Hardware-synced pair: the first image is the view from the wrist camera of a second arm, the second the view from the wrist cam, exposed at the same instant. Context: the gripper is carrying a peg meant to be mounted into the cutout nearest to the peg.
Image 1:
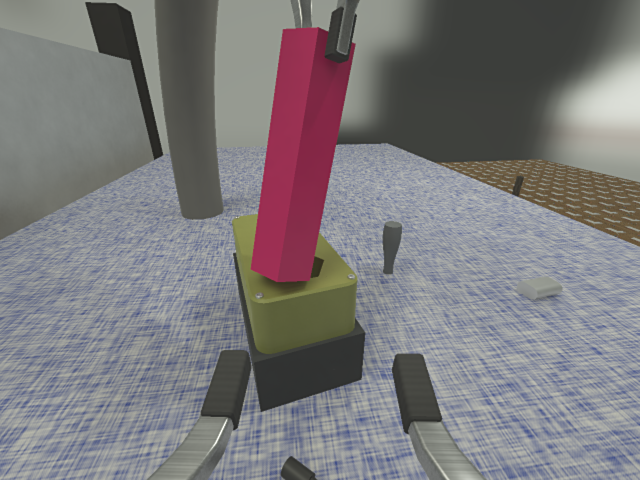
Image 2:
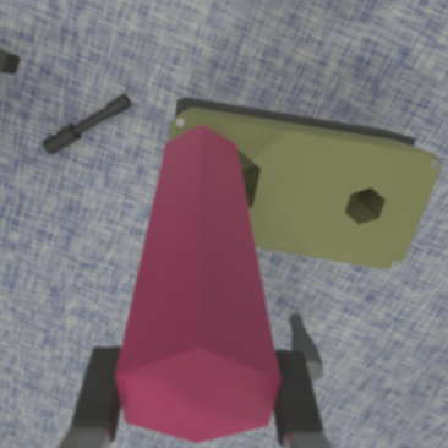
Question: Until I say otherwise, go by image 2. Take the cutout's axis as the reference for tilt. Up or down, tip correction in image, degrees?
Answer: Down 14°

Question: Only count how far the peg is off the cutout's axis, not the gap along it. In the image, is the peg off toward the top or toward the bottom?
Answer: Top

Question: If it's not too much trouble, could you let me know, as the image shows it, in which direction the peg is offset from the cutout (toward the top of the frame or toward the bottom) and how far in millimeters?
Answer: Toward the top of the frame, 12.2 mm

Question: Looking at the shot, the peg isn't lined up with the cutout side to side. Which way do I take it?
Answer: Right

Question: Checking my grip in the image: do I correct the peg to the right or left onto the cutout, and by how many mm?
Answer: Right, 11.2 mm

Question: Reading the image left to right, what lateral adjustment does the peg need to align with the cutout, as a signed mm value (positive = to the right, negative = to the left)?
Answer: +11.2 mm

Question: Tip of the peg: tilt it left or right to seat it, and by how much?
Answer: Right by 4°

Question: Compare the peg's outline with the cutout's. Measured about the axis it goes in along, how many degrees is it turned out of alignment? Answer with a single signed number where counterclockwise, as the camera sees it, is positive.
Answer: +8 degrees

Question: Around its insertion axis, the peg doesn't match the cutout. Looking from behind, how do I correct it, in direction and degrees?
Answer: Clockwise by 8°

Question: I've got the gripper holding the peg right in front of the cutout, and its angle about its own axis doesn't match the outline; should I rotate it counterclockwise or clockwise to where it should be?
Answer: Rotate it 8° clockwise.
